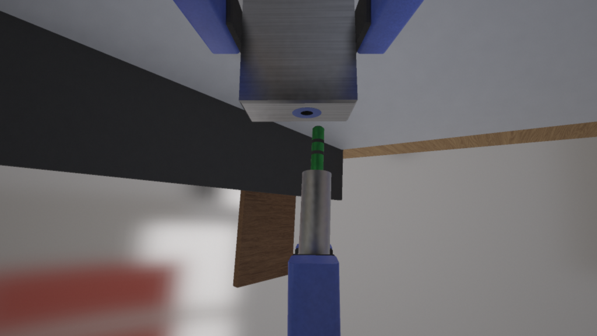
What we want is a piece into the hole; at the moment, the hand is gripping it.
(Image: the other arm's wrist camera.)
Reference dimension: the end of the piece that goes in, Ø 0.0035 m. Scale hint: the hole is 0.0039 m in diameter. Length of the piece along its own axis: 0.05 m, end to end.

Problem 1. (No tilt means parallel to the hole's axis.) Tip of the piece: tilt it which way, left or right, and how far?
3° to the left
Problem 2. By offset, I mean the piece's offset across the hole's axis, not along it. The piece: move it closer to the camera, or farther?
Farther
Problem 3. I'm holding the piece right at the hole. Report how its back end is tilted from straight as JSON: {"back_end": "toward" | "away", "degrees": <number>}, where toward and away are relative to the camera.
{"back_end": "toward", "degrees": 7}
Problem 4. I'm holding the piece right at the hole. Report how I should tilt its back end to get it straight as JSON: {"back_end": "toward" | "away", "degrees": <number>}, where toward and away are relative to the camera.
{"back_end": "away", "degrees": 7}
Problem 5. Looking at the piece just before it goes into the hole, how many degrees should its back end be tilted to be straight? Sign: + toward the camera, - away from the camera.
-7°
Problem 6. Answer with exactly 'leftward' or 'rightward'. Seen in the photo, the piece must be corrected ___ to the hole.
leftward
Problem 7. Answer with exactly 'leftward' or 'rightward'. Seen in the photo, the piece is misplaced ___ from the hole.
rightward
